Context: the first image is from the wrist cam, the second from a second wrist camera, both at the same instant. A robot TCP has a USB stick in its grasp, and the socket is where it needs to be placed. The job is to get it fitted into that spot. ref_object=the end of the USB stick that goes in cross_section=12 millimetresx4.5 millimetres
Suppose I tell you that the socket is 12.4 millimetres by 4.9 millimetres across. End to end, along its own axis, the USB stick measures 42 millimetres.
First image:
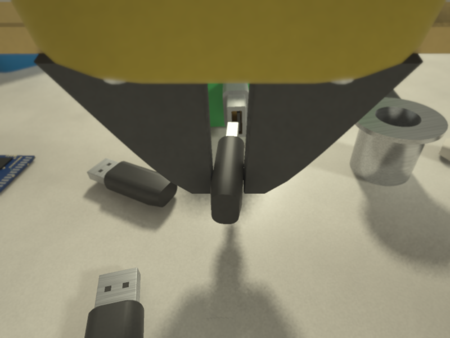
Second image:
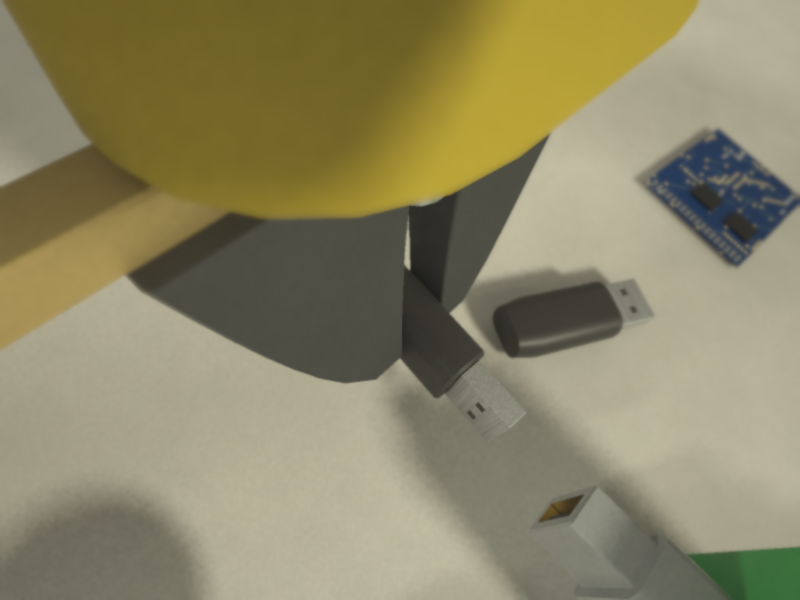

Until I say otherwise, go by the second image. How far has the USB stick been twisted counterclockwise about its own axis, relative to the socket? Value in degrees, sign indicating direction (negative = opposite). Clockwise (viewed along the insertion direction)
-3
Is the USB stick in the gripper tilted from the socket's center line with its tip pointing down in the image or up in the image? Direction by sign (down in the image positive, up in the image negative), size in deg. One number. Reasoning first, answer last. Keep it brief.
Tip at [506, 428]
20 mm back along its center line: [431, 344]
If it were straight, that would be at [426, 349]
The difference has a component of 7.0 px up in the image
At about 5.36 px/mm, that's 7.0 / 5.36 = 1.3 mm
Its rear end leans asin(1.3 / 20) = 4° that way, so its tip points down in the image
Final answer: 4
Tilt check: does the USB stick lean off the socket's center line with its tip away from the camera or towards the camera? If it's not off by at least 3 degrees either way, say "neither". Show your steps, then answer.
Tip at [506, 428]
20 mm back along its center line: [431, 344]
If it were straight, that would be at [426, 349]
The difference has a component of 0.3 px away from the camera
At about 0.59 px/mm, that's 0.3 / 0.59 = 0.5 mm
Its rear end leans asin(0.5 / 20) = 1° that way, so its tip points towards the camera
Final answer: neither
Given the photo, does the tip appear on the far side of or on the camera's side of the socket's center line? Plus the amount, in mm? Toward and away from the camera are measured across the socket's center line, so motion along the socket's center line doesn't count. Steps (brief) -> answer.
The second image: tip at [506, 428], socket at [560, 509]
The first image: tip at [232, 135], socket at [237, 123]
Let g be the gap along the axis, d the offset away from the second image's camera, and s the offset downward in the second image
s ≈ -3.5 mm
In the second image it looks 15.1 mm out along the axis: 0.97 g + 0.26 d = 15.1
In the first image it looks 4.8 mm out along the axis: 0.5 g + 0.78 d + 0.39 s = 4.8
Solving: g = 16.2 mm, d = -2.5 mm
Final answer: Camera's side, 2.5 mm
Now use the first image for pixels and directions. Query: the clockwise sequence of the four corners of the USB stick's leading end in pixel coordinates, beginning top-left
[227, 121], [238, 122], [238, 147], [227, 146]
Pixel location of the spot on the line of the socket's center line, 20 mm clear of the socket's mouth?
[238, 147]
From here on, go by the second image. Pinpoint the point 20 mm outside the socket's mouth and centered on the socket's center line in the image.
[477, 426]
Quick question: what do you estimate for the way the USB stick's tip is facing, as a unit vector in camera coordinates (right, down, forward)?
[0.65, 0.72, -0.22]
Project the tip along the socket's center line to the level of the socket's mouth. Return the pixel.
[576, 497]
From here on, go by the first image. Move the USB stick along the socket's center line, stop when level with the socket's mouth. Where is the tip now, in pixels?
[232, 115]
